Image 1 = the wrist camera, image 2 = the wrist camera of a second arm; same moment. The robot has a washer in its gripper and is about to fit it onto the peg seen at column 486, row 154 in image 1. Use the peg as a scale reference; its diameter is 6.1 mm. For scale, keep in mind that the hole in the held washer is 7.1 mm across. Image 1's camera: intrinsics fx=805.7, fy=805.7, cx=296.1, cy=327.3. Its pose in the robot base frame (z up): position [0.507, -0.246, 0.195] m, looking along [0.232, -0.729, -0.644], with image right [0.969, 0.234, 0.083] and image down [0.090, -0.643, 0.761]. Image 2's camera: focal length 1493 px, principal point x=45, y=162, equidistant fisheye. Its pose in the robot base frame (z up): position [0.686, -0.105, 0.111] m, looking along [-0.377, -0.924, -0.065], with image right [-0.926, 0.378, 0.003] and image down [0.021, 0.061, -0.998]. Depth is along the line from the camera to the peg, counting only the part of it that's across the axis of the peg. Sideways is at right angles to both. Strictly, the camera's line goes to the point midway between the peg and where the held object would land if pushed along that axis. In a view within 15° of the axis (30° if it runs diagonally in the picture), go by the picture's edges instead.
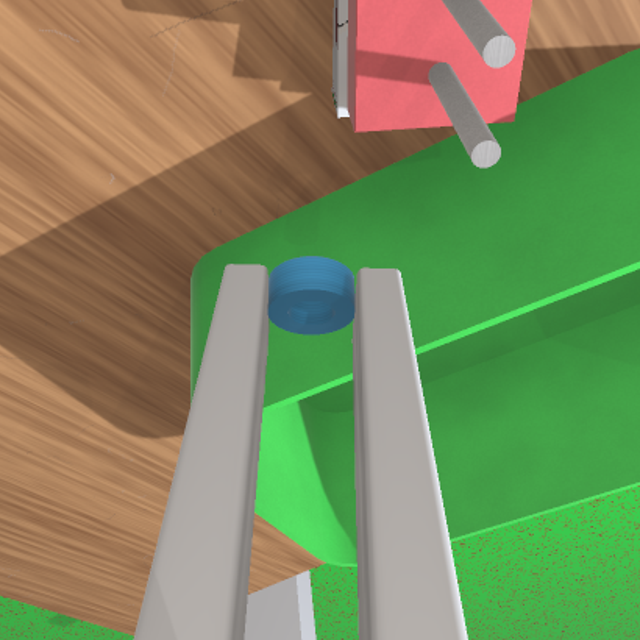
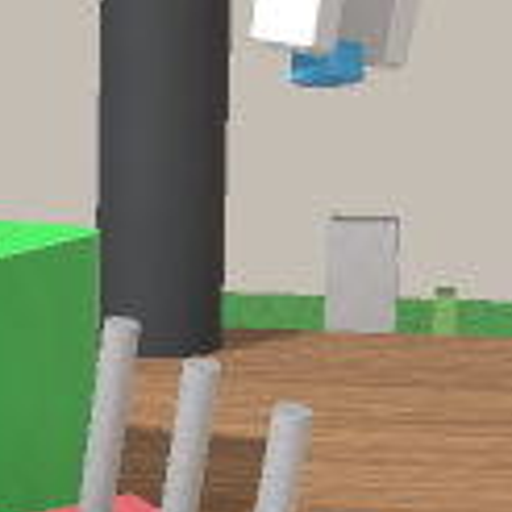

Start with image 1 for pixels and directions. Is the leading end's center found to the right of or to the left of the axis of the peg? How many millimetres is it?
Left, 35.9 mm

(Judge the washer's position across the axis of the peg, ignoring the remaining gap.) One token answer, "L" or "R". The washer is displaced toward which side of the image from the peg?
L

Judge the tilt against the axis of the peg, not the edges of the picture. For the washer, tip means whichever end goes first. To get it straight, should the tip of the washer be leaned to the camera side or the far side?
Lean it 18° to the far side.

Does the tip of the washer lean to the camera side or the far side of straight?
It leans to the camera side, by 18°.

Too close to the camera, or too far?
Too close.

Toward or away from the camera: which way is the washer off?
Toward the camera

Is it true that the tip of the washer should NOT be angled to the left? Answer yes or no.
no
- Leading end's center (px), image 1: x=311, y=279
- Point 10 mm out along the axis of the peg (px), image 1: x=499, y=178
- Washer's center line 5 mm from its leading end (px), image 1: x=311, y=307
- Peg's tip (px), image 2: x=122, y=322
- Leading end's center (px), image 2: x=328, y=81
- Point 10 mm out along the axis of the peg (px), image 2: x=129, y=266
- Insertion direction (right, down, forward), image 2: [-0.12, 0.97, 0.21]
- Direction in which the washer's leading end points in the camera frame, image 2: [0.03, 0.99, -0.13]
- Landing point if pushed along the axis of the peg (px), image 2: x=293, y=305
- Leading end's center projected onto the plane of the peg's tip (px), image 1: x=291, y=154

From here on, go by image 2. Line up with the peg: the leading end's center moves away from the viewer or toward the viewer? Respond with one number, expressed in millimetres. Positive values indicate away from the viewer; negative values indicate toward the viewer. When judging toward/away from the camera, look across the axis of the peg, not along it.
-25.8
